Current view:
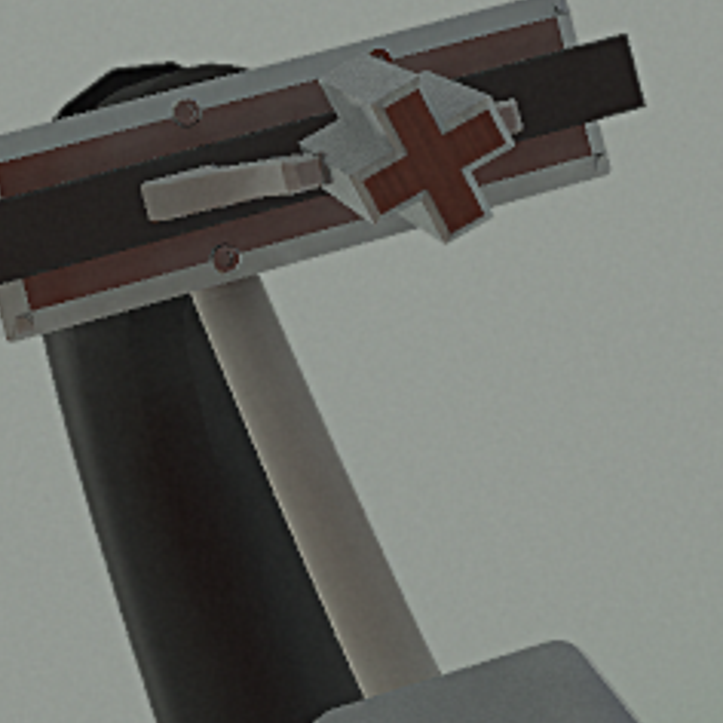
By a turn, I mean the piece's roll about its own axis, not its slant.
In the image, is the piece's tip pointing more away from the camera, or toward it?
Toward
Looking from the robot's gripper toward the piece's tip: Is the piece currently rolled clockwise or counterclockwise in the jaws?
Clockwise
